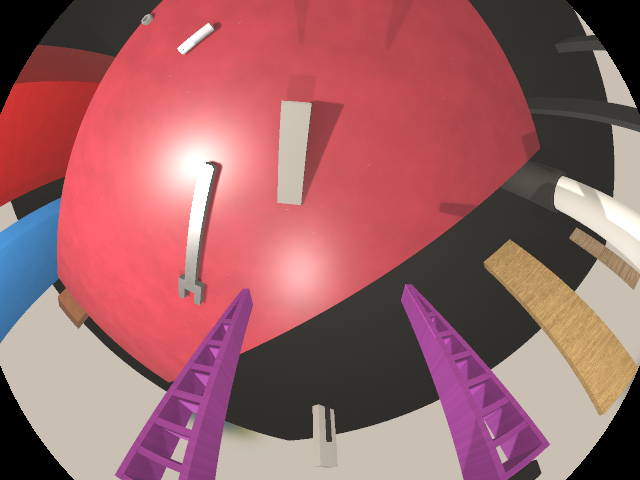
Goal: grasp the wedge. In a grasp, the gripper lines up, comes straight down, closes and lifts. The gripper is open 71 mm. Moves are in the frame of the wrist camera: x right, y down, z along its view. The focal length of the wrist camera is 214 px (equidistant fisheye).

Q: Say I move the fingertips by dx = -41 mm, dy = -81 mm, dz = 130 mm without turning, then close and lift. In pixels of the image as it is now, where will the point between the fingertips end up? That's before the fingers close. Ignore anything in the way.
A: (285, 188)

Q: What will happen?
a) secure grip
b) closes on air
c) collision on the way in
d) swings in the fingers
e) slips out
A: b
